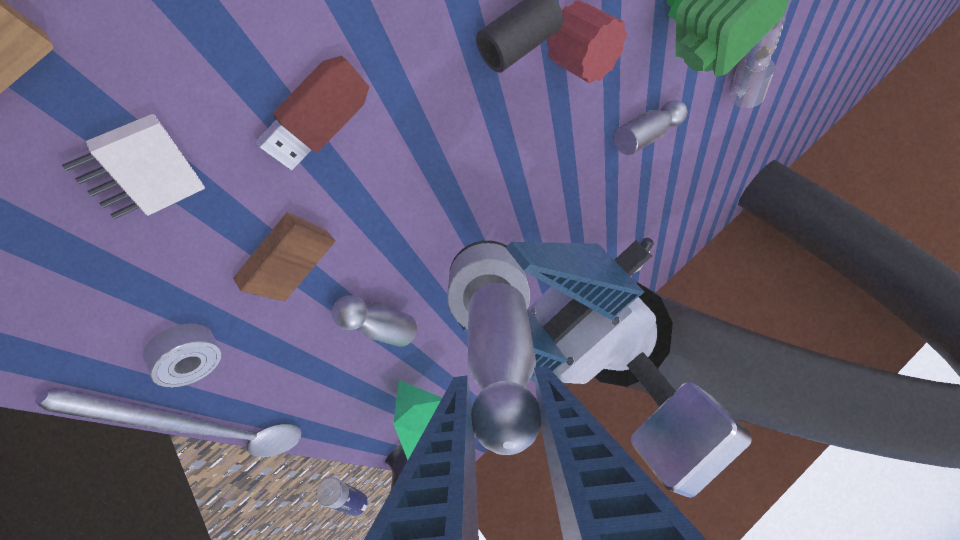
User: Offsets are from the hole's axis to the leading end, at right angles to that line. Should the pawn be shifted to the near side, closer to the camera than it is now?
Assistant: No
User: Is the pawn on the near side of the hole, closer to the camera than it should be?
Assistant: Yes
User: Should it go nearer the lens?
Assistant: No
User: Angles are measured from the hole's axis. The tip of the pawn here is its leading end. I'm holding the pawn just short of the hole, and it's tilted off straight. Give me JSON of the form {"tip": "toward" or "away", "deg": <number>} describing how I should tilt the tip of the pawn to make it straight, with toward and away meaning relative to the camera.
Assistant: {"tip": "away", "deg": 6}
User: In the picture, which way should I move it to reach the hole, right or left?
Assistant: left
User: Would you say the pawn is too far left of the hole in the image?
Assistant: No
